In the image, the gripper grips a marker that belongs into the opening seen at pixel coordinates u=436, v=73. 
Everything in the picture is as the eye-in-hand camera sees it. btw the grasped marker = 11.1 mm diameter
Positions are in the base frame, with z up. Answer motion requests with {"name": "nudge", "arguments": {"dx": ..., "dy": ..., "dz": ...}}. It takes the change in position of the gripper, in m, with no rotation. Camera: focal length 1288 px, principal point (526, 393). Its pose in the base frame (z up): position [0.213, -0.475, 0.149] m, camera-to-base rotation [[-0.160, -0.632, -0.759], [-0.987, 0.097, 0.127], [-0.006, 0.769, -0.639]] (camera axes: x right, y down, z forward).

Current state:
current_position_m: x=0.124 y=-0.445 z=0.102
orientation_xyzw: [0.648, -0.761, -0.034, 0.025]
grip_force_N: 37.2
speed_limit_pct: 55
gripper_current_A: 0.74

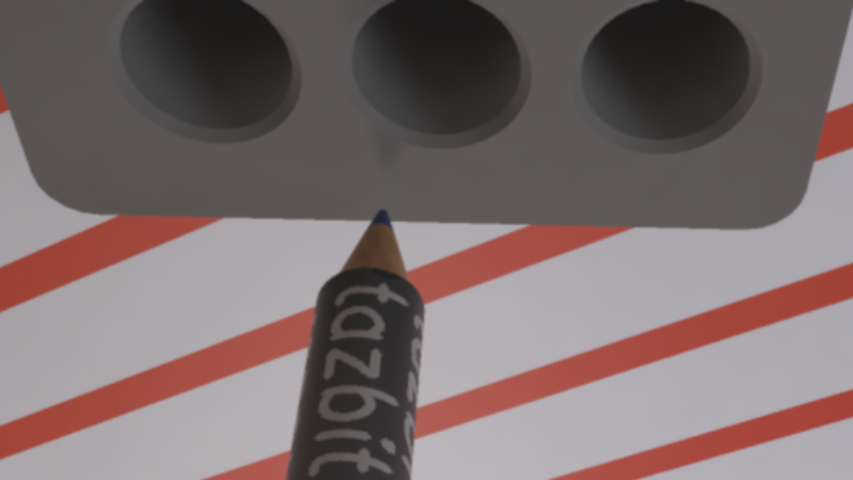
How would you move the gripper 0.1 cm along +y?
{"name": "nudge", "arguments": {"dx": 0.000, "dy": 0.001, "dz": 0.000}}
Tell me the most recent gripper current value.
0.74 A
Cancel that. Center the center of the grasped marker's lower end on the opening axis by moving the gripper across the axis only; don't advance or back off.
{"name": "nudge", "arguments": {"dx": 0.015, "dy": -0.009, "dz": 0.000}}
